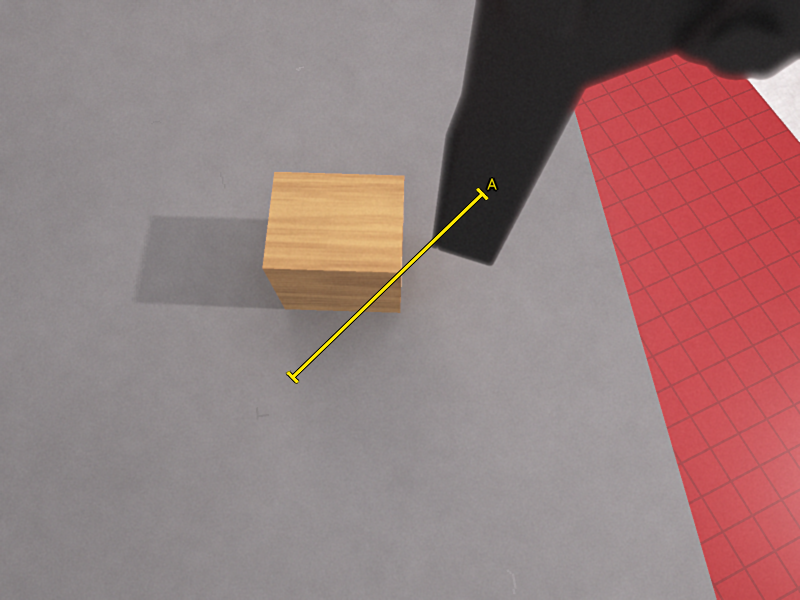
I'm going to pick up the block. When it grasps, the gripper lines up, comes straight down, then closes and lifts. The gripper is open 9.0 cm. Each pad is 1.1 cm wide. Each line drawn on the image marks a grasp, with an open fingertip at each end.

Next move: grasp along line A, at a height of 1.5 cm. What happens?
It slips out as the fingers close.
